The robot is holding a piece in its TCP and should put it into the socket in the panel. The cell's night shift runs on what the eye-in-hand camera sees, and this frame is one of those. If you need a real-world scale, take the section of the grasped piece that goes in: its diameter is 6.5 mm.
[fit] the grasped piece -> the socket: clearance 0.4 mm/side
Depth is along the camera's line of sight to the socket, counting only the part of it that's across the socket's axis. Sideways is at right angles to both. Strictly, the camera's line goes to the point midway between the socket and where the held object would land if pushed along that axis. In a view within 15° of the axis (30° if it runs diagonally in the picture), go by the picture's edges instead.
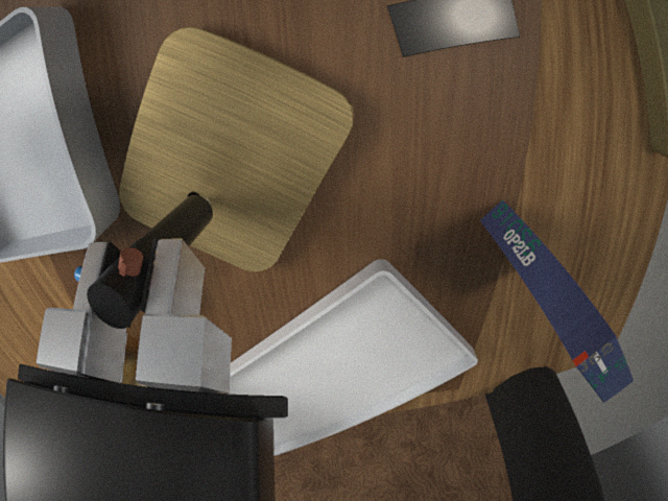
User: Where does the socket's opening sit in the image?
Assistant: [194, 198]

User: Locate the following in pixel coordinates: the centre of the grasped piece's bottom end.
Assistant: [204, 203]

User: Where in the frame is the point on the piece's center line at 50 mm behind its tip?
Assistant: [151, 257]

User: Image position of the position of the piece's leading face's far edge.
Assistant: [201, 208]

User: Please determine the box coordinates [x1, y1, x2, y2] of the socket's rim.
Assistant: [187, 191, 201, 205]

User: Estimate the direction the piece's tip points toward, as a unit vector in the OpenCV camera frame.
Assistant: [0.05, -0.49, 0.87]

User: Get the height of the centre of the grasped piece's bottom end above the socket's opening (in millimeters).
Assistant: 3 mm

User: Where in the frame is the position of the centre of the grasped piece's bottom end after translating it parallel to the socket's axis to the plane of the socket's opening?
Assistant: [206, 201]
